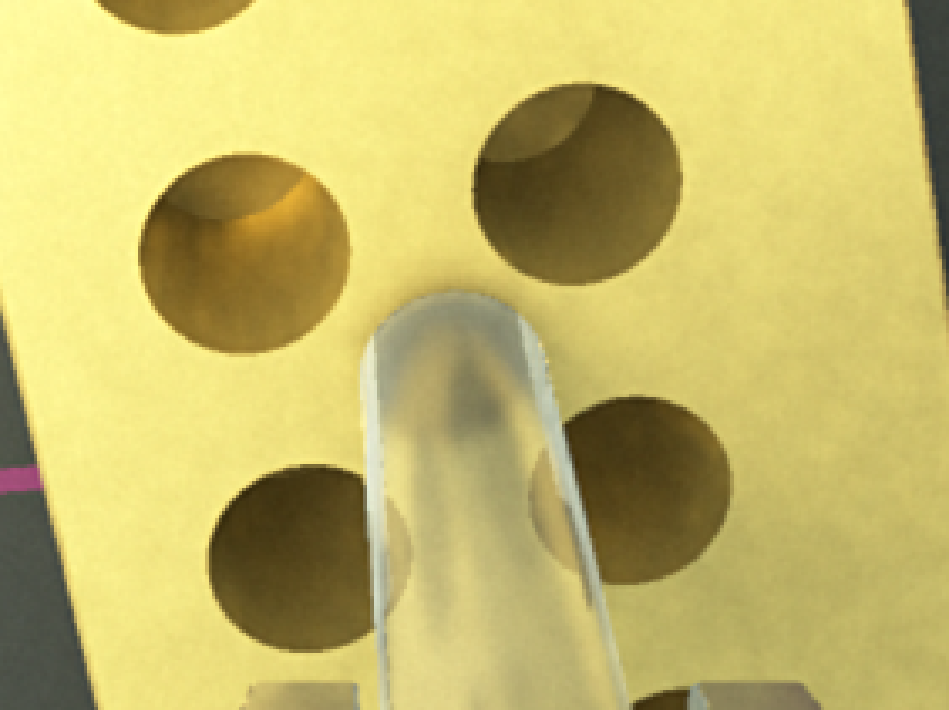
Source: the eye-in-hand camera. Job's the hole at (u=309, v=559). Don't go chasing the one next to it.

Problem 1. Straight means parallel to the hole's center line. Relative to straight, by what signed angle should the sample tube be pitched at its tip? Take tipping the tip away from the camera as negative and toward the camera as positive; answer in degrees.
-2°

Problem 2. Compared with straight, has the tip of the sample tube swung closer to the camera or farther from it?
closer

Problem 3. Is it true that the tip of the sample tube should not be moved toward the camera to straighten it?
Yes

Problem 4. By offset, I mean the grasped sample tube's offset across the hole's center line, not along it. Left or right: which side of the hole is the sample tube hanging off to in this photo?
right

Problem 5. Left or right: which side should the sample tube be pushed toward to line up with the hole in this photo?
left

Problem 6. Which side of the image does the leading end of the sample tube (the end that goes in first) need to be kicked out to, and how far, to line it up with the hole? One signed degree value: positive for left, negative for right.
5°

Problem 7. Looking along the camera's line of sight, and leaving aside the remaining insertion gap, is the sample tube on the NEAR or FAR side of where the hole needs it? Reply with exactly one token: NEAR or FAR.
NEAR

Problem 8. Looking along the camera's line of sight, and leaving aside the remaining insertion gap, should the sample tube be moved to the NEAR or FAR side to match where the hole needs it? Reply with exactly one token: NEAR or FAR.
FAR

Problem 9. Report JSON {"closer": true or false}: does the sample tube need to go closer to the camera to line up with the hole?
{"closer": false}
